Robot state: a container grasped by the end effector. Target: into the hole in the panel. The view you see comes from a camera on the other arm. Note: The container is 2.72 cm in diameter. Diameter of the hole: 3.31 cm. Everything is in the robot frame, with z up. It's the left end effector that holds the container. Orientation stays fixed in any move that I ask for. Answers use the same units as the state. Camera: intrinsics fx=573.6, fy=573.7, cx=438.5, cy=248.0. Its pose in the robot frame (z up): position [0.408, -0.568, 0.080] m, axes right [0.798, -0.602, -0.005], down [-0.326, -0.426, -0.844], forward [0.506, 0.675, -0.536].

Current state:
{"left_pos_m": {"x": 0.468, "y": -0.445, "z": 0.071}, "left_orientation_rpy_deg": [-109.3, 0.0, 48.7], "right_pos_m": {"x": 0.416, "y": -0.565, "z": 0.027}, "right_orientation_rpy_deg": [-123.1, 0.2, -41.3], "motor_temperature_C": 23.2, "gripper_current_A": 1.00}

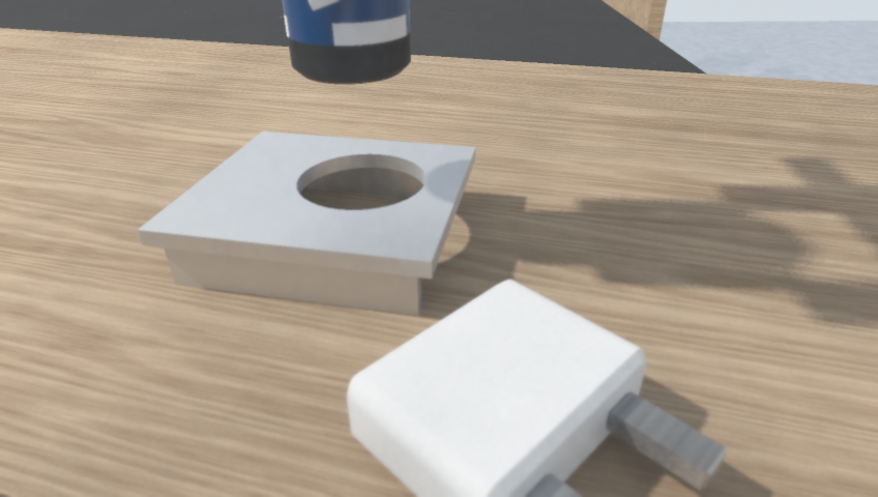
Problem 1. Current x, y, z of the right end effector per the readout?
{"x": 0.416, "y": -0.565, "z": 0.027}
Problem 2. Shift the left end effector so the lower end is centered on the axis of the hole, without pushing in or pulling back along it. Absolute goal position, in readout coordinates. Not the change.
{"x": 0.468, "y": -0.445, "z": 0.071}
